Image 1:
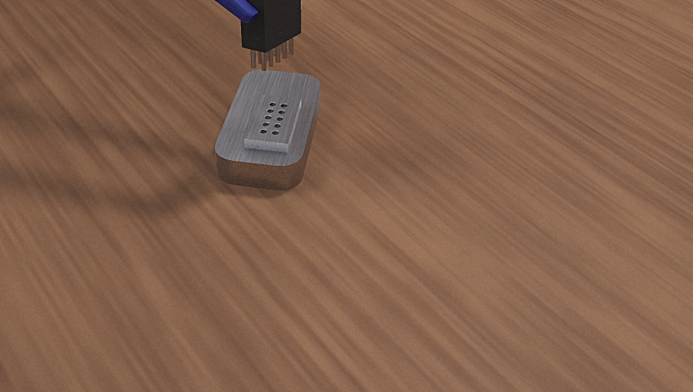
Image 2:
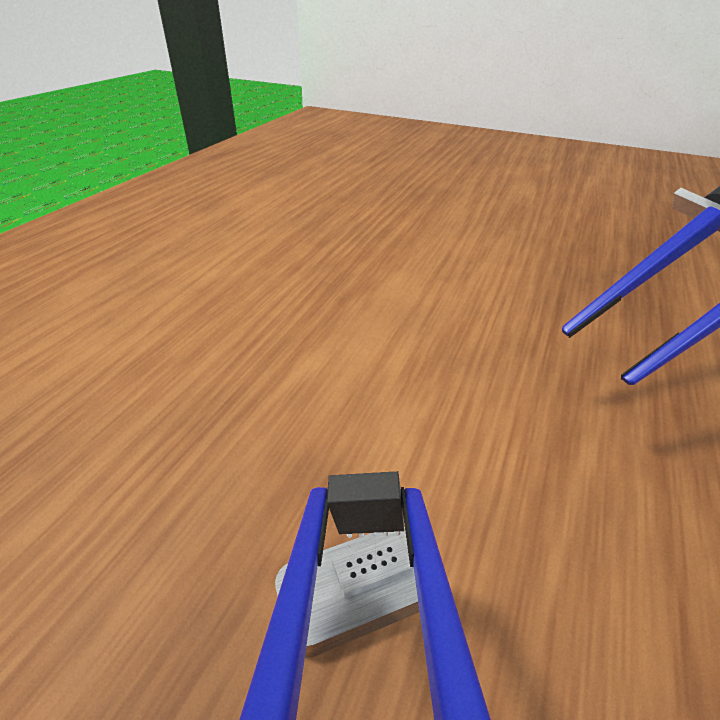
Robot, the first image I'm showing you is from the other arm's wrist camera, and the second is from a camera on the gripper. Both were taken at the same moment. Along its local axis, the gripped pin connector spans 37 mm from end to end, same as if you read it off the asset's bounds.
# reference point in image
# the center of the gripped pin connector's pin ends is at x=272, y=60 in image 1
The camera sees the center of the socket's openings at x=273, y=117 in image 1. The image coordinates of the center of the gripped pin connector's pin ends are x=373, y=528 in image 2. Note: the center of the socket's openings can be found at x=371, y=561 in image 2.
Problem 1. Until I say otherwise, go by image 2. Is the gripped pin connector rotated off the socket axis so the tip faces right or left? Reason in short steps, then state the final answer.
Tip at x=373, y=528
30 mm back along its center line: x=365, y=494
If it were straight, that would be at x=376, y=486
The difference has a component of 10.5 px left
At about 2.64 px/mm, that's 10.5 / 2.64 = 4.0 mm
Its upper end leans asin(4.0 / 30) = 8° that way, so its tip points right
=> Right
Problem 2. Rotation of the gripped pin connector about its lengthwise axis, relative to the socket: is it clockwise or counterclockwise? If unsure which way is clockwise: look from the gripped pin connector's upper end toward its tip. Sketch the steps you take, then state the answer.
Across its tip, its midline runs from x=347, y=530 to x=399, y=527
Matched to the socket, that would run from x=349, y=539 to x=397, y=518
So it's rolled about 22° clockwise
=> Clockwise
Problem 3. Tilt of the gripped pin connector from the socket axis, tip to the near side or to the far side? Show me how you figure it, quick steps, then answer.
Tip at x=373, y=528
30 mm back along its center line: x=365, y=494
If it were straight, that would be at x=376, y=486
The difference has a component of 8.1 px to the near side
At about 2.26 px/mm, that's 8.1 / 2.26 = 3.6 mm
Its upper end leans asin(3.6 / 30) = 7° that way, so its tip points to the far side
=> Far side
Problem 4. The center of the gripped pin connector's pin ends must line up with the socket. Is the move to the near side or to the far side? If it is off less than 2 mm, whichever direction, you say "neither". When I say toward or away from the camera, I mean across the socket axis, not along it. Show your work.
Image 2: tip at x=373, y=528, socket at x=371, y=561
Image 1: tip at x=272, y=60, socket at x=273, y=117
Let g be the gap along the axis, d the offset away from image 2's camera, and s the offset to the right in image 2
s ≈ -0.2 mm
In image 2 it looks 12.8 mm out along the axis: 0.45 g + 0.89 d = 12.8
In image 1 it looks 23.4 mm out along the axis: 0.81 g - 0.36 d - 0.47 s = 23.4
Solving: g = 28.7 mm, d = -0.1 mm
=> neither
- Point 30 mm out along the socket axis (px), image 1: x=272, y=58
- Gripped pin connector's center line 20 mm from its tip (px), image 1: x=271, y=13
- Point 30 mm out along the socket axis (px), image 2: x=374, y=526
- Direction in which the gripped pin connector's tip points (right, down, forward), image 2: [0.13, 0.68, 0.72]
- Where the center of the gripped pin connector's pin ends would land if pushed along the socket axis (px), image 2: x=371, y=561
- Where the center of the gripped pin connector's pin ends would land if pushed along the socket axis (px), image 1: x=273, y=117
